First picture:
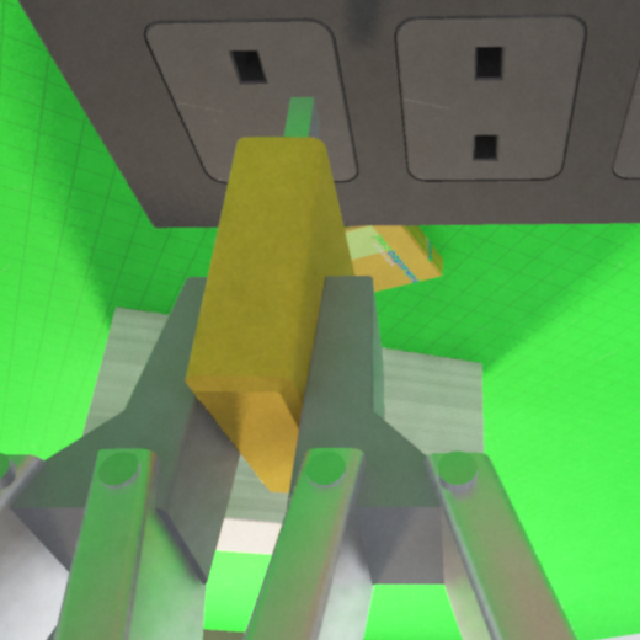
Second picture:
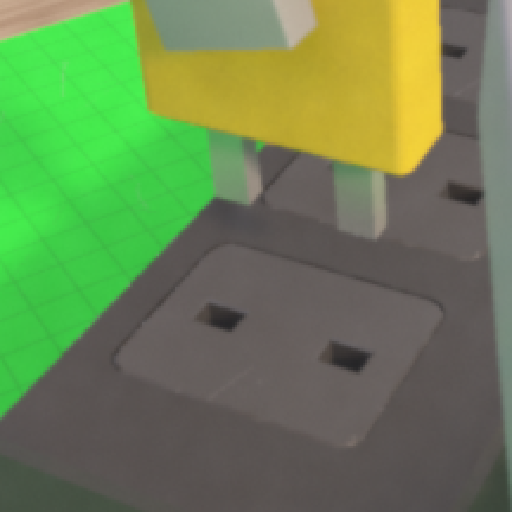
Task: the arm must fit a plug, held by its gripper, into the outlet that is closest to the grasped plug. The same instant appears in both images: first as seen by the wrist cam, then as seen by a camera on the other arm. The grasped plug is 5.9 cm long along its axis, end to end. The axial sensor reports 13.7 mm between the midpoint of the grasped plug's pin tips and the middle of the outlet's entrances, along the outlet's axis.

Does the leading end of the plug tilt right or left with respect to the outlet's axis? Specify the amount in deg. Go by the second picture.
1° right

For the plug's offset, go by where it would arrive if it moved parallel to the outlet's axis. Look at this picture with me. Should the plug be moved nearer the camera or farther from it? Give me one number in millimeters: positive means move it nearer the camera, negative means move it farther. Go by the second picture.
+12.1 mm

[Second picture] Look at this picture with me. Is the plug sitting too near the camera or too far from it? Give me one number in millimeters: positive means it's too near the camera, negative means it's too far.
-12.1 mm

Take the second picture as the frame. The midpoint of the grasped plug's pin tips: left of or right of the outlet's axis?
Right

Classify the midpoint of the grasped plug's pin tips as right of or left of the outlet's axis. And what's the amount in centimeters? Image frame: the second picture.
0.45 cm right
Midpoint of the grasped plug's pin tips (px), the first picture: (317, 153)
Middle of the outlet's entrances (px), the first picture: (262, 111)
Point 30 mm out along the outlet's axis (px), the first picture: (241, 232)
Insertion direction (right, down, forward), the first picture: [0.01, -0.87, 0.49]
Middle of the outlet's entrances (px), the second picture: (280, 334)
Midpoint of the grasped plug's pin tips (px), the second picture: (299, 212)
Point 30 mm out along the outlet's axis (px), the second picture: (265, 173)
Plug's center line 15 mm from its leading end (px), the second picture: (292, 133)
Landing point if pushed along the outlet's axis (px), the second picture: (304, 281)
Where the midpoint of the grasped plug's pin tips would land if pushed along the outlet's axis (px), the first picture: (323, 101)
